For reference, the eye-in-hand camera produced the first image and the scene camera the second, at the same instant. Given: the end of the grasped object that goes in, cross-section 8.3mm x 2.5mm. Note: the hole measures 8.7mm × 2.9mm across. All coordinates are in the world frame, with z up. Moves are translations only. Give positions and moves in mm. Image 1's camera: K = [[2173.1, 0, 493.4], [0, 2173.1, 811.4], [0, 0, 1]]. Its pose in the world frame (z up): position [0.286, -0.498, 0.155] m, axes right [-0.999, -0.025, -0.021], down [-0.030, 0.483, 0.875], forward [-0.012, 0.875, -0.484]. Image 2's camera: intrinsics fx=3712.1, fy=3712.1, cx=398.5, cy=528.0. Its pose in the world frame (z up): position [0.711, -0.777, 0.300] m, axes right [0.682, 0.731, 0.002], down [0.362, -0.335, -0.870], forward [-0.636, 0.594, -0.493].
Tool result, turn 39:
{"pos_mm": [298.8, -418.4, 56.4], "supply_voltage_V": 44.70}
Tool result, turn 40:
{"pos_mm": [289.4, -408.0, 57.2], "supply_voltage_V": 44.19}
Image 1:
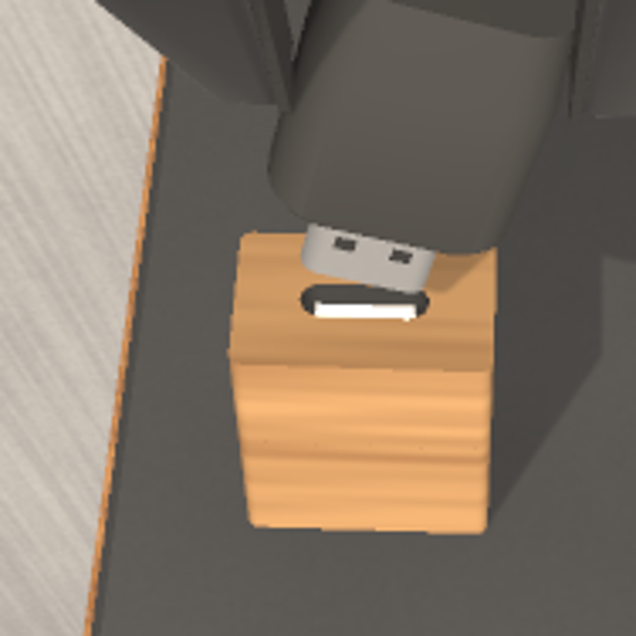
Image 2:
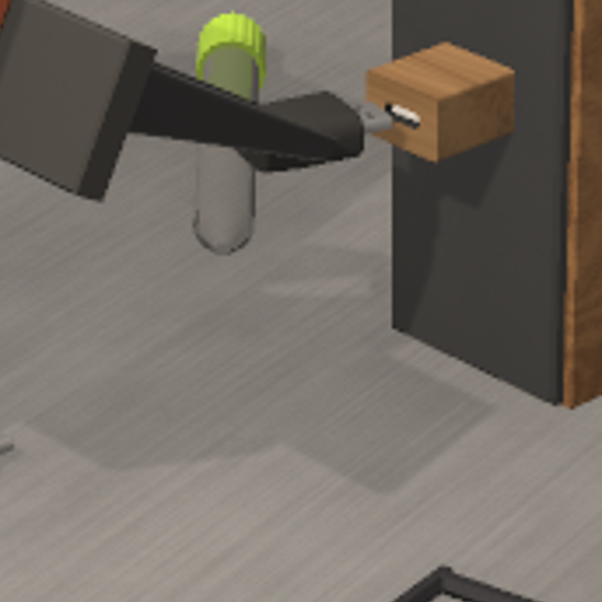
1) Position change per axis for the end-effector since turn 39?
[-9.4, 10.4, 0.8]

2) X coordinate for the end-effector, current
289.4 mm

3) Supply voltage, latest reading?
44.19 V

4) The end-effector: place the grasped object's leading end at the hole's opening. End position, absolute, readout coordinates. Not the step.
[289.4, -403.5, 55.7]
